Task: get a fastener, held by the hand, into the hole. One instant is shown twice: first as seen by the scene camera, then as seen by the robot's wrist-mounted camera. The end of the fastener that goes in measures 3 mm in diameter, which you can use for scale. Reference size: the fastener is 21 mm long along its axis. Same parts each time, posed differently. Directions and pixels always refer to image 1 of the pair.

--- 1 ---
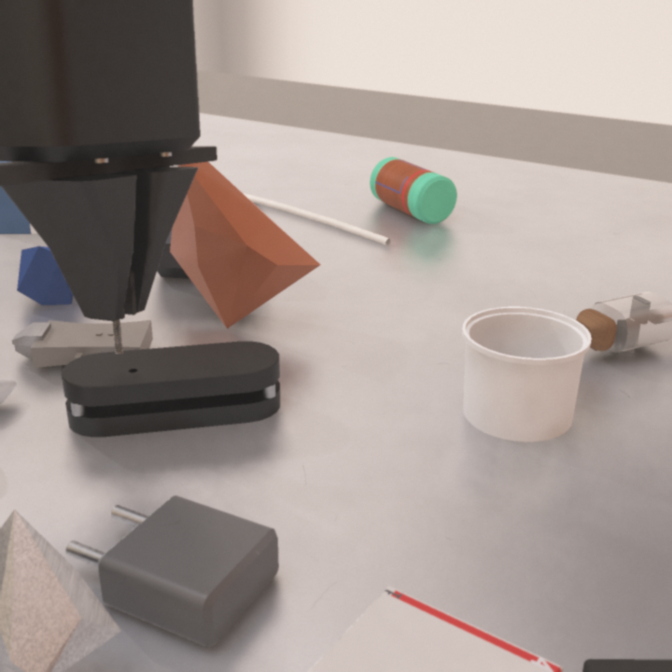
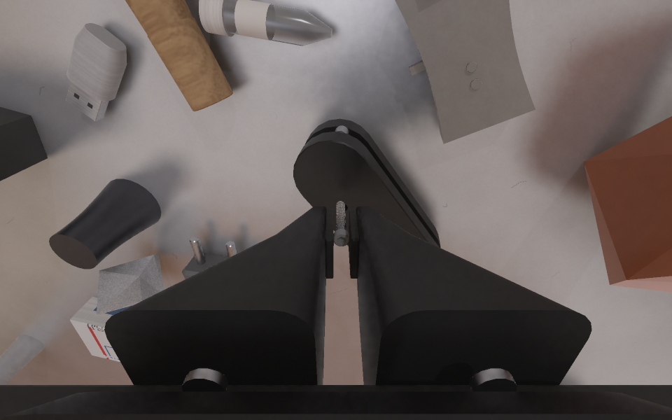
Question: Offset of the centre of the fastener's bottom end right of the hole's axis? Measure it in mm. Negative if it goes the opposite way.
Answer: -4.3
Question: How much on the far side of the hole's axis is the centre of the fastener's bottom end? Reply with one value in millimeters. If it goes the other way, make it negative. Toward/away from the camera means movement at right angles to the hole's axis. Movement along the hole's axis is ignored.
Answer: 3.4
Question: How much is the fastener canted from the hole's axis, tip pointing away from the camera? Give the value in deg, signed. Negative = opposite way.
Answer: -10.2
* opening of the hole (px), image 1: [133, 370]
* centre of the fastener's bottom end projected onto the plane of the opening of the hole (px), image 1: [120, 367]

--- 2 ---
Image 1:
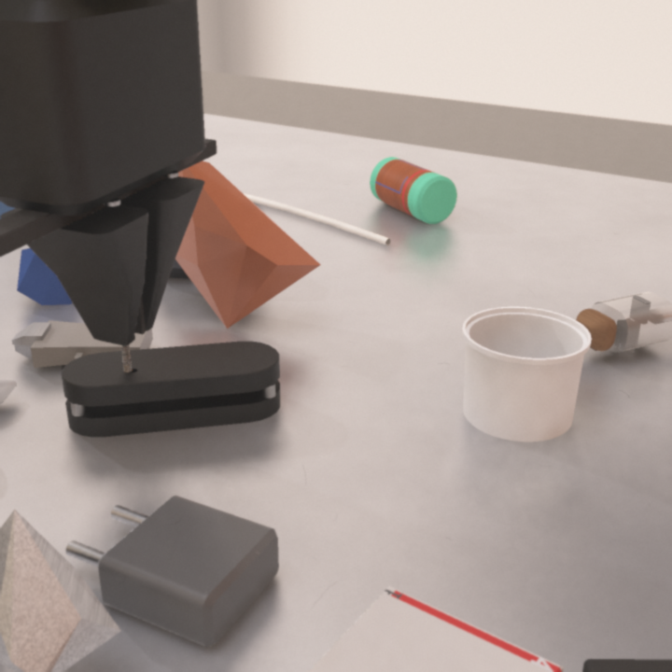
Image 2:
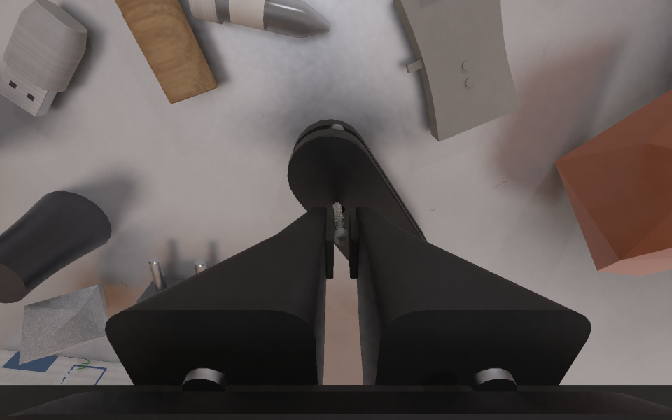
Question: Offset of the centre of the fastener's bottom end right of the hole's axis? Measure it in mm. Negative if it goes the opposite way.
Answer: -1.9
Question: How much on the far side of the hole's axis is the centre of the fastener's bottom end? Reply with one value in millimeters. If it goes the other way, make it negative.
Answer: 0.0
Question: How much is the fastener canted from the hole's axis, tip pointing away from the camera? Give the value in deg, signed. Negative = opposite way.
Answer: -2.9
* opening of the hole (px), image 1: [133, 370]
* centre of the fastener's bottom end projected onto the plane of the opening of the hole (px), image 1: [127, 371]

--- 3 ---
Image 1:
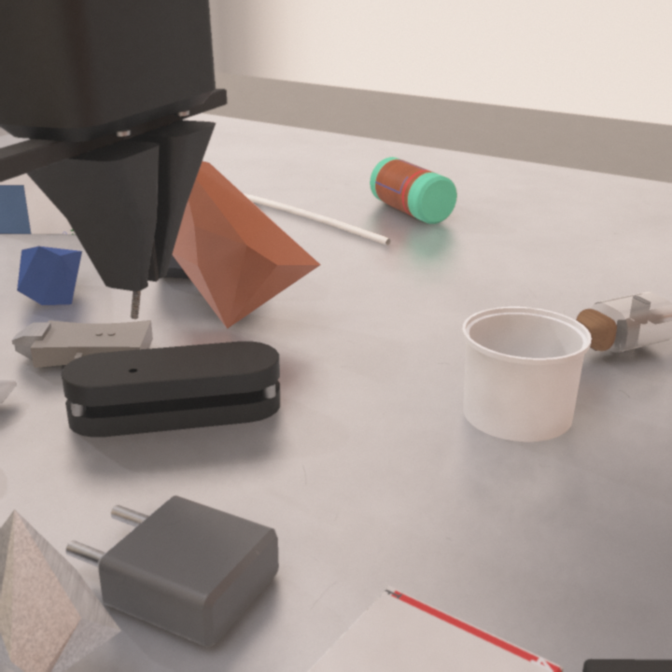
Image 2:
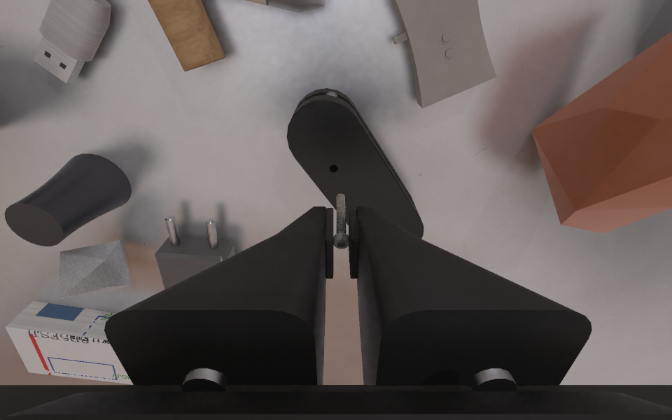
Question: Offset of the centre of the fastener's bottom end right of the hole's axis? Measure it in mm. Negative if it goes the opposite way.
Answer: 2.4
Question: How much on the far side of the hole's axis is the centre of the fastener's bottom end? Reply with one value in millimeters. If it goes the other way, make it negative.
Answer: 1.4
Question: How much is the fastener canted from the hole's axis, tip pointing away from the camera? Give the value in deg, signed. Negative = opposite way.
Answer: 7.1
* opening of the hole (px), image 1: [133, 370]
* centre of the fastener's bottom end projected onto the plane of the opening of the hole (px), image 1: [139, 368]
